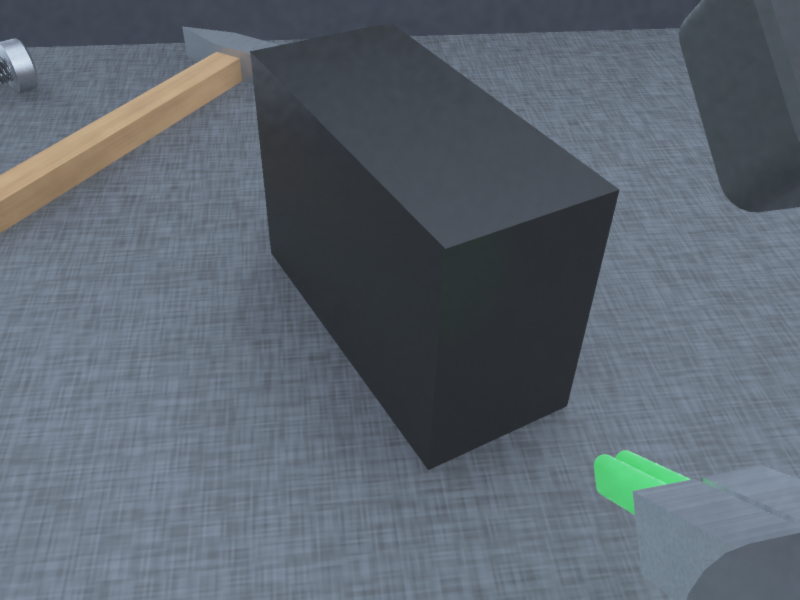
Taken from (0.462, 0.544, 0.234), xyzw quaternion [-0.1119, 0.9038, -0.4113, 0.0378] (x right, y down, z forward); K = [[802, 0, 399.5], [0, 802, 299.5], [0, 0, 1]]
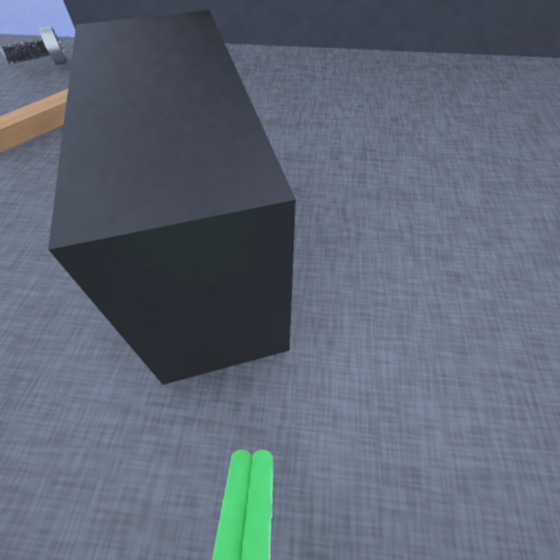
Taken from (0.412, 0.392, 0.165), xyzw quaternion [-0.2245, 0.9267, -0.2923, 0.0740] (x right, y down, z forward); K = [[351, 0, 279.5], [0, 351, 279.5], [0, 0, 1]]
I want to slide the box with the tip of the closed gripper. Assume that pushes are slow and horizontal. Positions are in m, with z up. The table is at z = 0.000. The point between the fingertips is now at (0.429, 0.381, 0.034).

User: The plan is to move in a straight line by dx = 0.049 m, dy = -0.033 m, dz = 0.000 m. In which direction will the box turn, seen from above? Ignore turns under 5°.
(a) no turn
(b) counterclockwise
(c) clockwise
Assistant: a

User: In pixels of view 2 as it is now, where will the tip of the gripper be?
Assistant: (190, 323)
